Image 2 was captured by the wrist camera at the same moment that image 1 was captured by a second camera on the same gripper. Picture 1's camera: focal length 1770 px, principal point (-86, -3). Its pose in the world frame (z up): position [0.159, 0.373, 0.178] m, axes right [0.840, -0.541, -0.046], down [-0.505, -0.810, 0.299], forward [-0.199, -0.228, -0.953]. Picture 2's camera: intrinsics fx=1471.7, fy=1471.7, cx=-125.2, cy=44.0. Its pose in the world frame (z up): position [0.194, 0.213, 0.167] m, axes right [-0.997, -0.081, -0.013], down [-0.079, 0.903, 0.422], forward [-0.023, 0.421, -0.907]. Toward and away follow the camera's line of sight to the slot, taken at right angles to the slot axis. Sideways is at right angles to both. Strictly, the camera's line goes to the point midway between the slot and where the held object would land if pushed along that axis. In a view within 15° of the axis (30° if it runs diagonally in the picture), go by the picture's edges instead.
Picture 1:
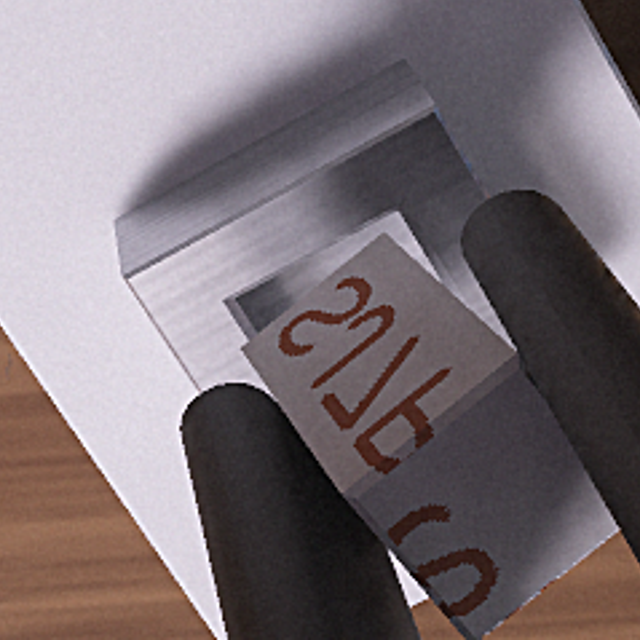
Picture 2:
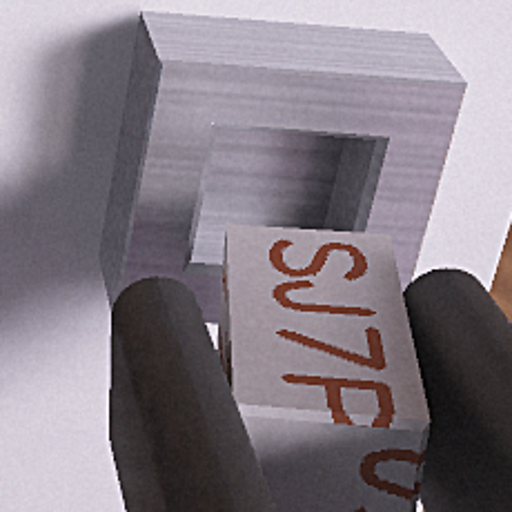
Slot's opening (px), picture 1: (362, 330)
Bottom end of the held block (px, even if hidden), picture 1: (364, 353)
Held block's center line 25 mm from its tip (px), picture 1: (479, 484)
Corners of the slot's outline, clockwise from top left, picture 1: (235, 303), (400, 214), (487, 357), (325, 441)
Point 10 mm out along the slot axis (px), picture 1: (385, 386)
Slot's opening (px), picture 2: (283, 206)
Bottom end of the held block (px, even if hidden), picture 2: (299, 290)
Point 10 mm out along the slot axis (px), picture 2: (307, 259)
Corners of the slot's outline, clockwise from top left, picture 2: (219, 131), (379, 143), (344, 278), (192, 266)
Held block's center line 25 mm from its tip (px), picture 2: (319, 462)
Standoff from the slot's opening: 10.0 mm
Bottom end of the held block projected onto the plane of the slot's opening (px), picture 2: (276, 236)
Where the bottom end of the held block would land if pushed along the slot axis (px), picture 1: (342, 298)
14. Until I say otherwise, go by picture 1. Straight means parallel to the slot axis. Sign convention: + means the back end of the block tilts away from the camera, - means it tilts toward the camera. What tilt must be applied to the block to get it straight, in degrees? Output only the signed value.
+4
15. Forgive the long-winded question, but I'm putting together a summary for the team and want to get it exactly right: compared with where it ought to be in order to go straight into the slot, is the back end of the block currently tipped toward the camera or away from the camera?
Toward
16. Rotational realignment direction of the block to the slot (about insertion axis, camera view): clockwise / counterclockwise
clockwise
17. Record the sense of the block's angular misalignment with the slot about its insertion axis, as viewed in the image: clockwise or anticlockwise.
anticlockwise
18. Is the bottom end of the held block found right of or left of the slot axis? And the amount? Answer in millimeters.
Left, 0.6 mm
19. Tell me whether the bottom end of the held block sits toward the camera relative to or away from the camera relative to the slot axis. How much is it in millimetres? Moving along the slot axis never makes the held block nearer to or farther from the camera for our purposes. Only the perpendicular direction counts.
Toward, 3.7 mm
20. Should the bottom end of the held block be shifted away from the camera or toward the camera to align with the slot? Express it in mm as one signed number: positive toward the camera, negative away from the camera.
-3.7
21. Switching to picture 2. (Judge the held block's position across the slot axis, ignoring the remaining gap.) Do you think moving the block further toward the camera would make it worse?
No
